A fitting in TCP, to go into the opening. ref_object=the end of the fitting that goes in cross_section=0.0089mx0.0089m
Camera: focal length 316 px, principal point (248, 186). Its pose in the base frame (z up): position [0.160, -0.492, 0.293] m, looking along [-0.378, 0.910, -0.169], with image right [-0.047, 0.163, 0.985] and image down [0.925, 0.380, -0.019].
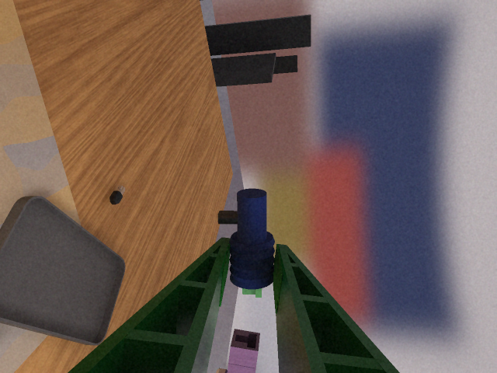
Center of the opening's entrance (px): (245, 339)
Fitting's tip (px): (252, 292)
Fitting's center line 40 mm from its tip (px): (251, 208)
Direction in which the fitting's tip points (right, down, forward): [0.00, 0.98, 0.19]
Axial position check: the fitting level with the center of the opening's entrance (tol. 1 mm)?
No
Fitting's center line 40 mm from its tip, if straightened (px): (262, 209)
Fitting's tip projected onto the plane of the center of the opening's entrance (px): (246, 339)
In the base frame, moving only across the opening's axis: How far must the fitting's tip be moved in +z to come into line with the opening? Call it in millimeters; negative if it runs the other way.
0
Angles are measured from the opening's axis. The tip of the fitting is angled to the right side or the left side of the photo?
It is angled to the right side.
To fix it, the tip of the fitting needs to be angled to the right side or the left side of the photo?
It needs to be angled to the left side.
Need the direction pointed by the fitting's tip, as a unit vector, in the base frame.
[0.84, 0.54, -0.05]
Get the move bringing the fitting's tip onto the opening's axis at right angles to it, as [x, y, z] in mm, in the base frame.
[-0.1, 0.2, -0.1]
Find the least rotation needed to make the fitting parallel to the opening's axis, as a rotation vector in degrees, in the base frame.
[-4, 6, 0]
